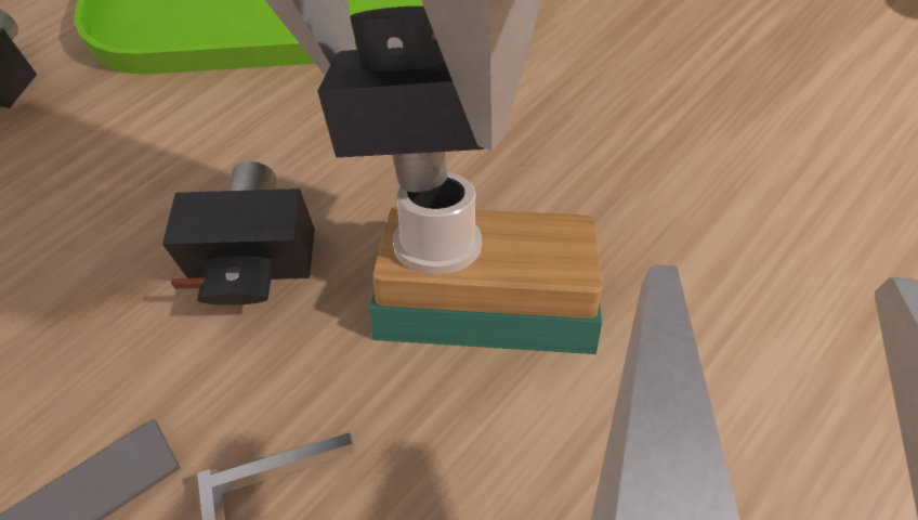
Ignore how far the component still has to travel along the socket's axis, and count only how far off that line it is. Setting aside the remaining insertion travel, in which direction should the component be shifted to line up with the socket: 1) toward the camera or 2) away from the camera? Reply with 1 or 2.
1
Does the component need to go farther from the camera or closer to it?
Closer to the camera, by 3.3 mm.
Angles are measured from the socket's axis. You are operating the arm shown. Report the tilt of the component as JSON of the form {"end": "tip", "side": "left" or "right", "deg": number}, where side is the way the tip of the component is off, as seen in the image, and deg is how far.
{"end": "tip", "side": "right", "deg": 7}
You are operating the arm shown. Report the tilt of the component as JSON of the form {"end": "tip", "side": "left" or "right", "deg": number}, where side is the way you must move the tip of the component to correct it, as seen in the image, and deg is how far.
{"end": "tip", "side": "left", "deg": 7}
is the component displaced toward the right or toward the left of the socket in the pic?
toward the left
